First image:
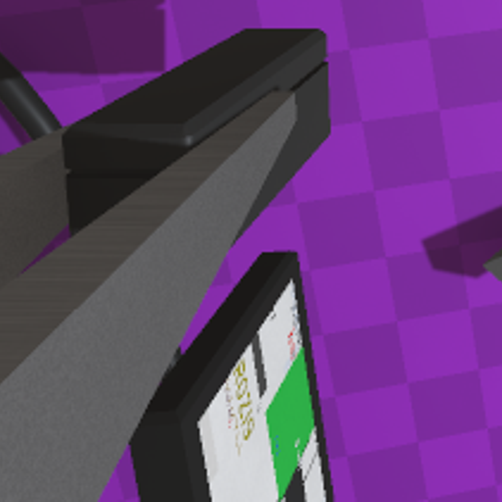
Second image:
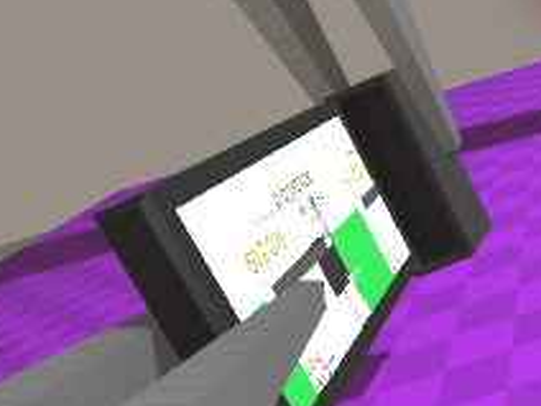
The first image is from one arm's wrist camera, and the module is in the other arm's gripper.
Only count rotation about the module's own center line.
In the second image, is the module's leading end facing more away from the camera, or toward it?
Away

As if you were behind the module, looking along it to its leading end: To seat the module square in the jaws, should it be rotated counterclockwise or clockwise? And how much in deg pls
23 degrees clockwise

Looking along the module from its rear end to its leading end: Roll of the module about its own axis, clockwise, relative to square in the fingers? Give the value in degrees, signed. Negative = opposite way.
-23
